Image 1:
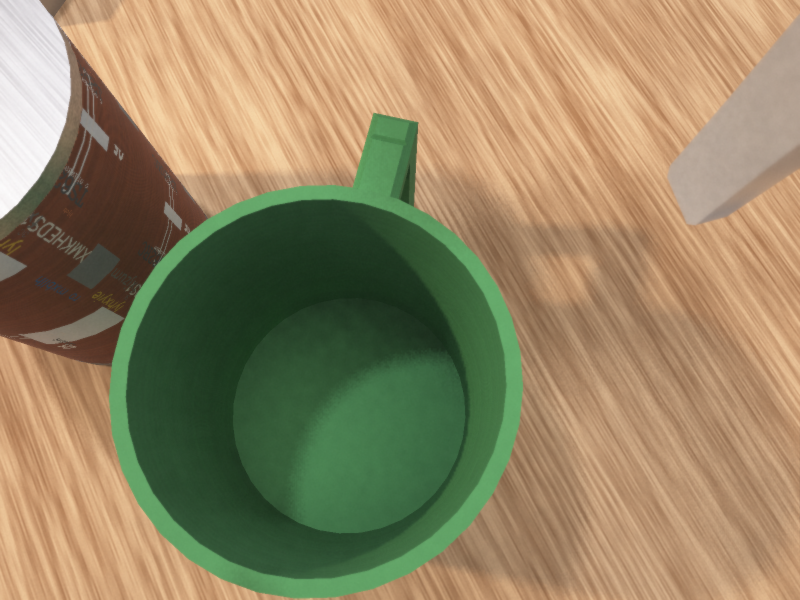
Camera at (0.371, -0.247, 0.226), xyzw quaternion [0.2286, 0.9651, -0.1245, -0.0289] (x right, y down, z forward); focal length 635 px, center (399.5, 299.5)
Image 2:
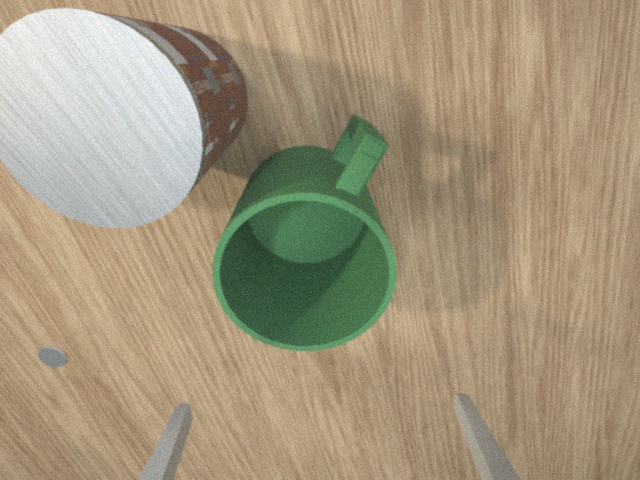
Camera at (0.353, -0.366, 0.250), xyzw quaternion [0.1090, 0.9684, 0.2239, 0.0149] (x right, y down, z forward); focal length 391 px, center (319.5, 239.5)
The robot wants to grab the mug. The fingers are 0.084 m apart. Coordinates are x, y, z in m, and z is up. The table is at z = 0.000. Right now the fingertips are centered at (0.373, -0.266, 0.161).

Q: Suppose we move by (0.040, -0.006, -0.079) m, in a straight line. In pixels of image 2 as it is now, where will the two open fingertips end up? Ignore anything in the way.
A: (155, 284) and (322, 279)

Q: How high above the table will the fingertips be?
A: 0.082 m

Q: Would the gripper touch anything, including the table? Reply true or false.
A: false

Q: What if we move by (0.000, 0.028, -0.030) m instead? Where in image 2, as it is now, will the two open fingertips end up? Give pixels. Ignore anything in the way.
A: (235, 397) and (435, 390)
